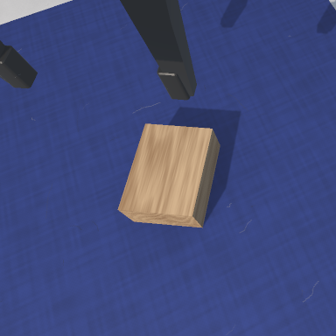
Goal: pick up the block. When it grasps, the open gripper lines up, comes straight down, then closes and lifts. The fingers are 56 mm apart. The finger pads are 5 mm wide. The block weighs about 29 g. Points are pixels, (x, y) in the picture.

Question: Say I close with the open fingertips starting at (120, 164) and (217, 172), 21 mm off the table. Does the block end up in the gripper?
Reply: Yes
